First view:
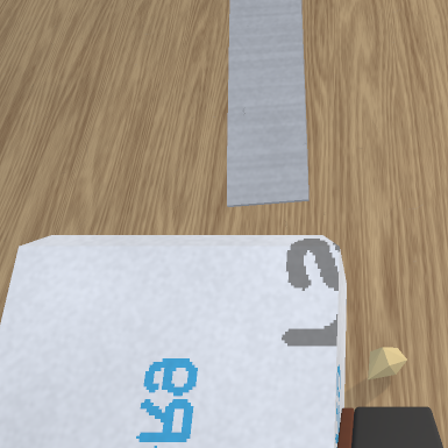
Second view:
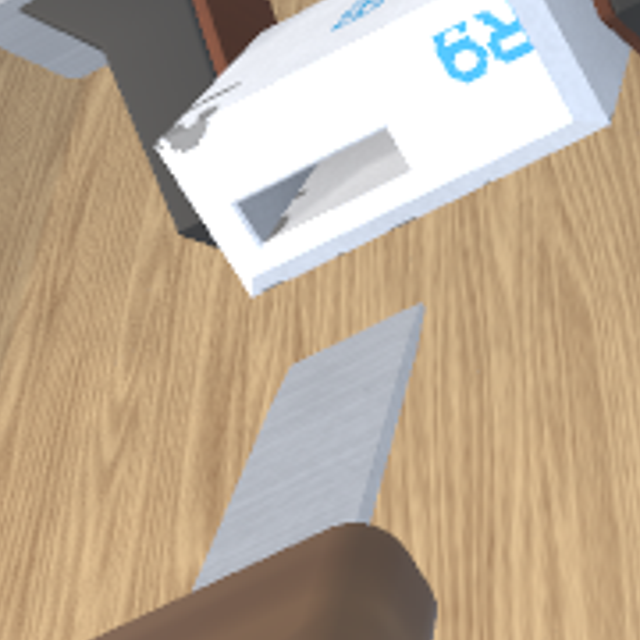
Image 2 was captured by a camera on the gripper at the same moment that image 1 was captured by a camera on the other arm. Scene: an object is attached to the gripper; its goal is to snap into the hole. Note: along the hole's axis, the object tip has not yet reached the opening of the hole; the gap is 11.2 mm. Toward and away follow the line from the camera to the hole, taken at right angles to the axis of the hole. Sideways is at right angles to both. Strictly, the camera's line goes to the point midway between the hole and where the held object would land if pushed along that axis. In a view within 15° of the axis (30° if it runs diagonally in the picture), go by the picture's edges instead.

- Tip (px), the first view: (268, 203)
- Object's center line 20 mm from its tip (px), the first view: (266, 87)
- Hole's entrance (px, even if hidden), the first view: (251, 255)
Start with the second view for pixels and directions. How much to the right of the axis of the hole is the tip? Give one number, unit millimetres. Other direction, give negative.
+8
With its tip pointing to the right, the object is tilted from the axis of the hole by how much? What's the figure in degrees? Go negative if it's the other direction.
-2.6
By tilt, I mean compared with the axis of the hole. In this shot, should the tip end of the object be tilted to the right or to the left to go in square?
It should be tilted to the right.
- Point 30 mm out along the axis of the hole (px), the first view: (268, 55)
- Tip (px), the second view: (357, 337)
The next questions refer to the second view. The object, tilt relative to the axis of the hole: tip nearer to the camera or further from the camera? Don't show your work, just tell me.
Further
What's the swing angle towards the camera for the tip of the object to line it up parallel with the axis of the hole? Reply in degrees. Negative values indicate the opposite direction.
+3.8
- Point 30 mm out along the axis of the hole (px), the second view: (226, 336)
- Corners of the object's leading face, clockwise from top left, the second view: (291, 365), (421, 301), (425, 308), (295, 371)
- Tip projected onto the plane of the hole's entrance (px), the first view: (262, 277)
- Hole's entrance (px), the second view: (323, 188)
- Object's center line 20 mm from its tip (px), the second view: (319, 446)
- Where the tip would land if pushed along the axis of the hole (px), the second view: (384, 283)
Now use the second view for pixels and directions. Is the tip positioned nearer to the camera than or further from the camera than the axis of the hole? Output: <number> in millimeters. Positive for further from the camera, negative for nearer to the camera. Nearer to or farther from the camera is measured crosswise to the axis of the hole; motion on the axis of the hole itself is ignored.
+5
